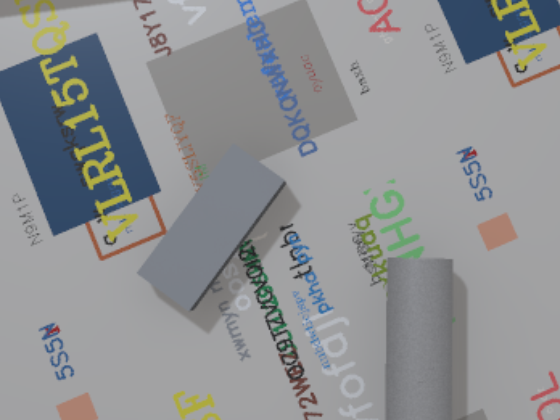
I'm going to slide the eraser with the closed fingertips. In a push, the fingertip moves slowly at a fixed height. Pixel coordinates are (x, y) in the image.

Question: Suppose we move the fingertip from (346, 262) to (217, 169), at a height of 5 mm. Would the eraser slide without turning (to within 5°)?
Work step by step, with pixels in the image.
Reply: In the image, it goes mostly left.
The center of mass is at (213, 227).
The push's line passes above the center of mass.
Pushing left, above the center of mass, turns it counterclockwise.
Answer: No
